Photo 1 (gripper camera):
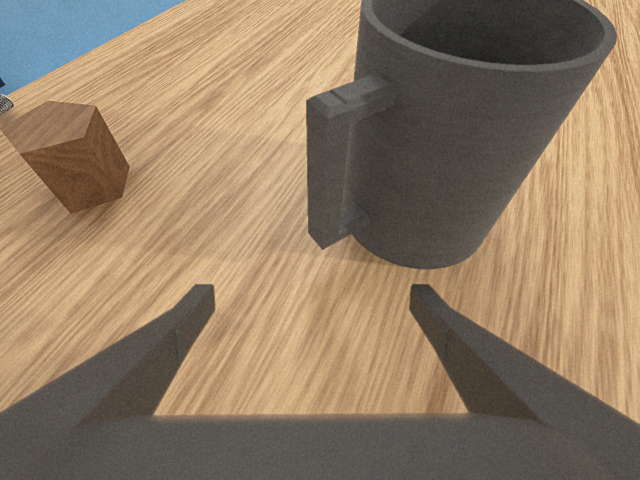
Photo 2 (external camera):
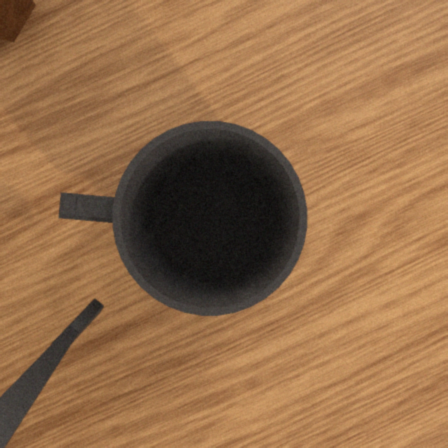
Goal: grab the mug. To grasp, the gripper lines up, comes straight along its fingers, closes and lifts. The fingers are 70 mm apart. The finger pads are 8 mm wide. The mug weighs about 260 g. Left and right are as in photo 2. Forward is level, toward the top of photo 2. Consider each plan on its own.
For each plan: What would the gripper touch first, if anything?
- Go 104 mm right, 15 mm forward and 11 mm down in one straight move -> The mug
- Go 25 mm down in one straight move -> Nothing
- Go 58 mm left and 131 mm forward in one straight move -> Nothing
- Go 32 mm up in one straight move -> Nothing
